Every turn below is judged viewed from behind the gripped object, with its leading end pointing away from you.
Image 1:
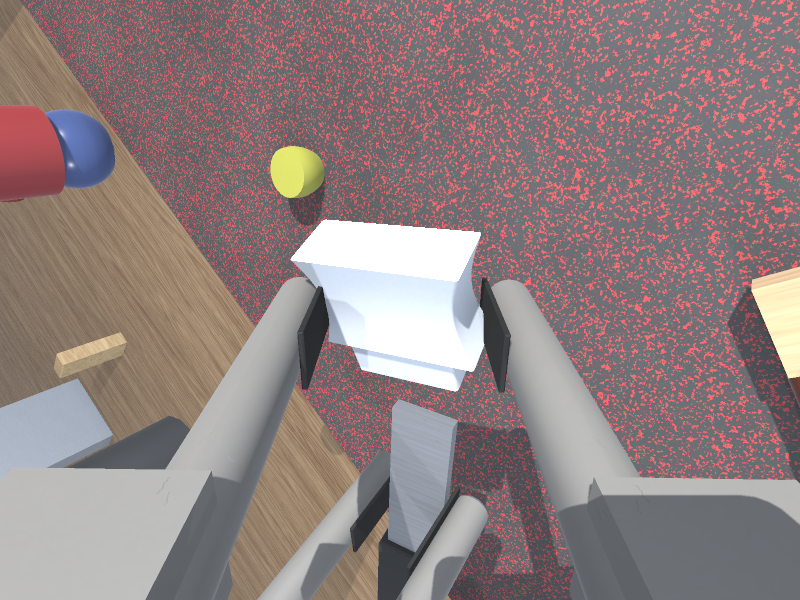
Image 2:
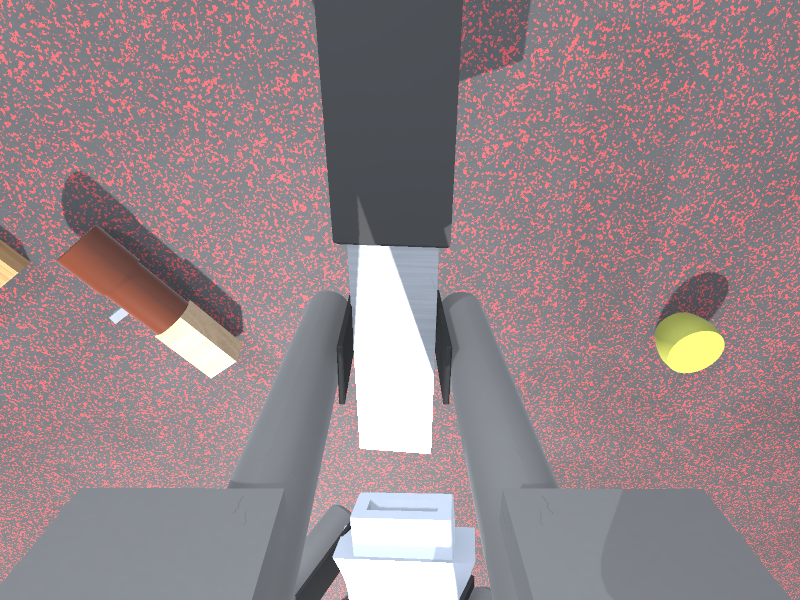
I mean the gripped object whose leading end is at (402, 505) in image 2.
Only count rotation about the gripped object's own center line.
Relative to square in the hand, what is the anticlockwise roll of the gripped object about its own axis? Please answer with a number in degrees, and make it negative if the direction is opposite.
-23
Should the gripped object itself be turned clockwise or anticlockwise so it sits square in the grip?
anticlockwise
